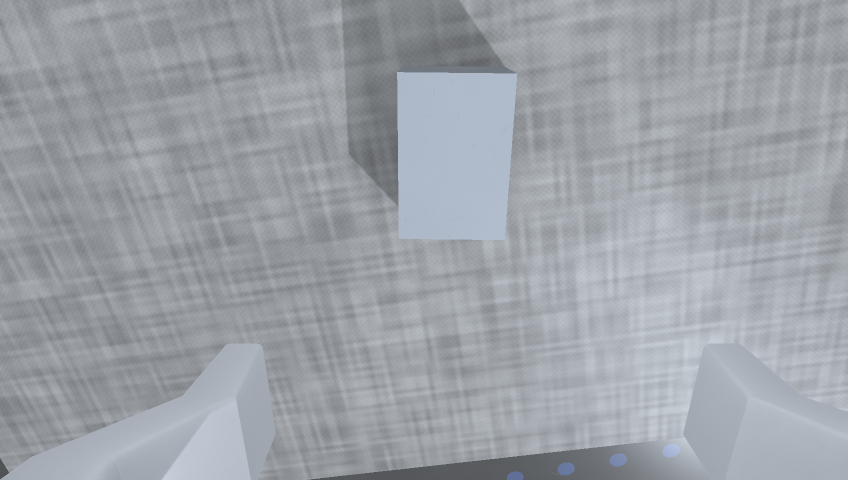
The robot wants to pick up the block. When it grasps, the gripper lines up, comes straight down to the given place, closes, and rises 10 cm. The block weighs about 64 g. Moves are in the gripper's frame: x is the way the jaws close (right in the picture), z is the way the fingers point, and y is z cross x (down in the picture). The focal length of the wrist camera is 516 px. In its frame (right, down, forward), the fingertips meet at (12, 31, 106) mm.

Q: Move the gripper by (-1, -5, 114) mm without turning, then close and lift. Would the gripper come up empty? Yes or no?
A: No

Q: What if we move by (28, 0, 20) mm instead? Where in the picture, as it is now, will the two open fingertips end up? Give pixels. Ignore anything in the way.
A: (408, 336) and (770, 336)

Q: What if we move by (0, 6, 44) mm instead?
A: (315, 310) and (617, 310)

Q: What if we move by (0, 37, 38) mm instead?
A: (320, 409) and (609, 409)

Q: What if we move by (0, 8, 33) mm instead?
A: (308, 336) and (629, 336)
